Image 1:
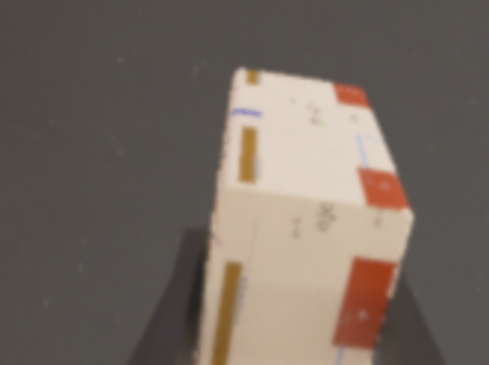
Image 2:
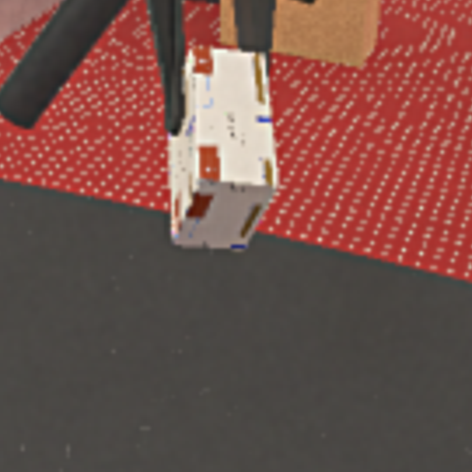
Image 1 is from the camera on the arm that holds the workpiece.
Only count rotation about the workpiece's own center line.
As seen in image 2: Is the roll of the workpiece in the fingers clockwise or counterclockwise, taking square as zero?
counterclockwise
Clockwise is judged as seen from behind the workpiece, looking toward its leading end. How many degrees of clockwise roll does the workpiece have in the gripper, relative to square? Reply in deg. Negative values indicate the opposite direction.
9.2
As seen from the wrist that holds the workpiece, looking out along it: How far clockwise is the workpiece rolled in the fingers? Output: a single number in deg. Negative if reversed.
9.2
